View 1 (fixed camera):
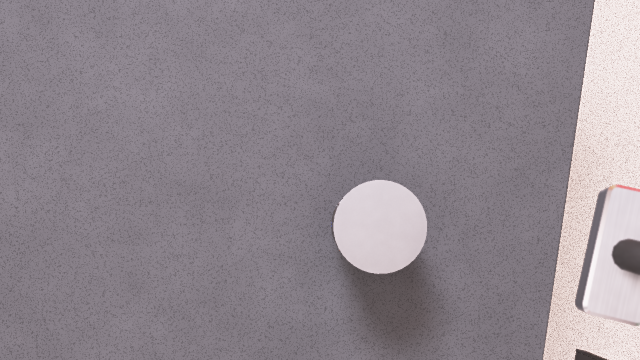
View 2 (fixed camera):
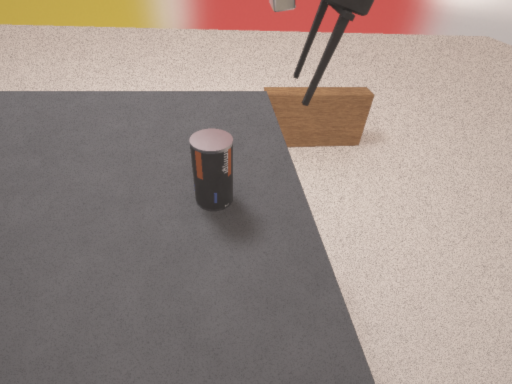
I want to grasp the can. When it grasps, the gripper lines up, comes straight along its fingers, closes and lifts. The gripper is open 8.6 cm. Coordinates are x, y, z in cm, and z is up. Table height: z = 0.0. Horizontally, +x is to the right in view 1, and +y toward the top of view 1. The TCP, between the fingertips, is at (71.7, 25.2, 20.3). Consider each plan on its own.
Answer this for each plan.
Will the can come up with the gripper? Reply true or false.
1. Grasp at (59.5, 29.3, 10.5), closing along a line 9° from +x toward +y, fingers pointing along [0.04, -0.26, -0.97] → true
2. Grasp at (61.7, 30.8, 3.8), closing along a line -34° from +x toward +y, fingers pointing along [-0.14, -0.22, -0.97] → false
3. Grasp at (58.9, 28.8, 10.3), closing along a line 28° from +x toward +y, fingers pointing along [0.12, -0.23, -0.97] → true
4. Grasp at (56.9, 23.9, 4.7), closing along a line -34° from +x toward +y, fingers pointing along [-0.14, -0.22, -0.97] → false
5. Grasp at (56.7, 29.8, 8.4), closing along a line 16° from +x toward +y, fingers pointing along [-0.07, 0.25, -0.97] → false
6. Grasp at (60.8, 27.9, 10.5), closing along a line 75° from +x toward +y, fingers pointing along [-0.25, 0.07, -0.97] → true
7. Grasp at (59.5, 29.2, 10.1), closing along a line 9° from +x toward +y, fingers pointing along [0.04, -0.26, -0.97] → true
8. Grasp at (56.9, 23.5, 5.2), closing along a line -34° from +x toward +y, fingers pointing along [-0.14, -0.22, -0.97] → false
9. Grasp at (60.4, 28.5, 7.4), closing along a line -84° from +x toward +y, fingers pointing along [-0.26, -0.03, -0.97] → true
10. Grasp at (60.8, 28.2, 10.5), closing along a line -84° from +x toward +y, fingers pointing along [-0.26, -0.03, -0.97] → true
